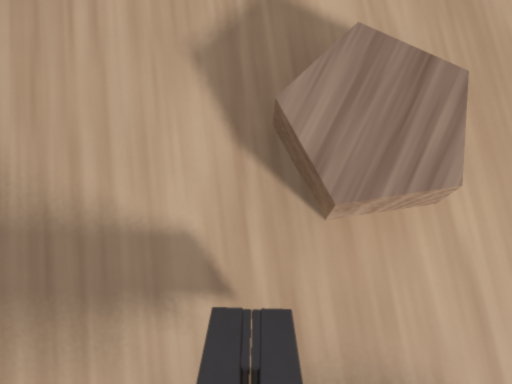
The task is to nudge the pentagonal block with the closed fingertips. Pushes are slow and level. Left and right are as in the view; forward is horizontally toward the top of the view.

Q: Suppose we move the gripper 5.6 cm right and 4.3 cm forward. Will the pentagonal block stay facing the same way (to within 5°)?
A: No.
